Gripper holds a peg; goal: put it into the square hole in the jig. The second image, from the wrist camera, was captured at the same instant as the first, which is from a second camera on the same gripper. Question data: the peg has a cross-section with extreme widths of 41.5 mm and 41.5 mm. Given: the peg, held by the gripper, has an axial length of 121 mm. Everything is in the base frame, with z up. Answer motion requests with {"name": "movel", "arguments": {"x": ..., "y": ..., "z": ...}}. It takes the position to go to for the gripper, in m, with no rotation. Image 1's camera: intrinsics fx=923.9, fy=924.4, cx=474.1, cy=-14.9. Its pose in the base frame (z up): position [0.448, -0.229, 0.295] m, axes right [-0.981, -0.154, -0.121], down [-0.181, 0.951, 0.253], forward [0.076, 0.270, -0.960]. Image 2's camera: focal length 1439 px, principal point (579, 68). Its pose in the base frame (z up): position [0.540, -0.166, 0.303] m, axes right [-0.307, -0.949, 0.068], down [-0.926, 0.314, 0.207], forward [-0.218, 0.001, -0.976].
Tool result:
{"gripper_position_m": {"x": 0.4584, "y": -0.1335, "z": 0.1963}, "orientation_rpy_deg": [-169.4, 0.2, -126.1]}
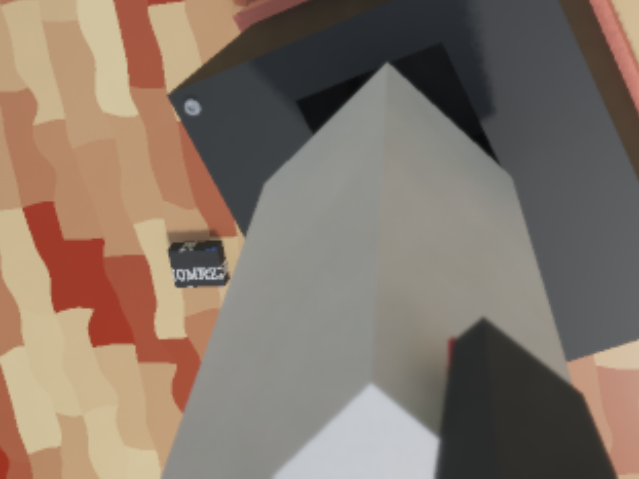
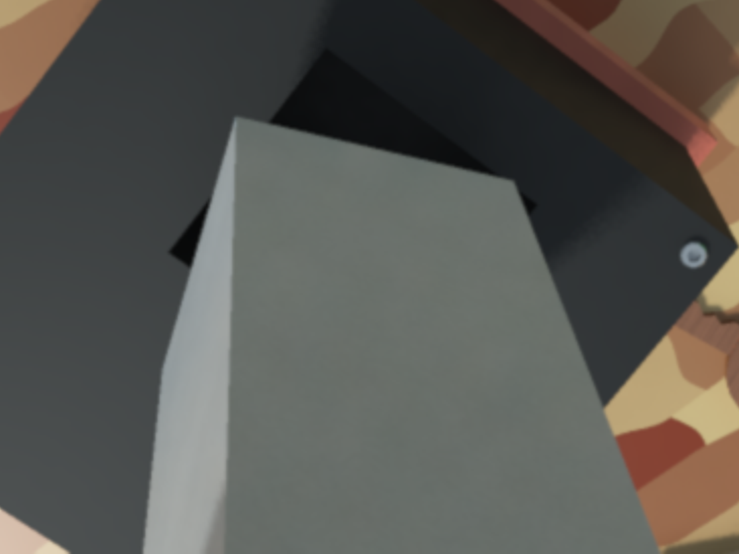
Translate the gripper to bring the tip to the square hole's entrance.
{"name": "movel", "arguments": {"x": 0.4591, "y": -0.1344, "z": 0.1774}}
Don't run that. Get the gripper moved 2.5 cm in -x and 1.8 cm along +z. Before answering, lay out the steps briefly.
Now at {"x": 0.4584, "y": -0.1335, "z": 0.1963}
Move by {"x": -0.0250, "y": 0.0000, "z": 0.0180}
x: 0.4584 - 0.0250 = 0.4334
y: -0.1335 + 0.0000 = -0.1335
z: 0.1963 + 0.0180 = 0.2143
Final answer: {"name": "movel", "arguments": {"x": 0.4334, "y": -0.1335, "z": 0.2143}}
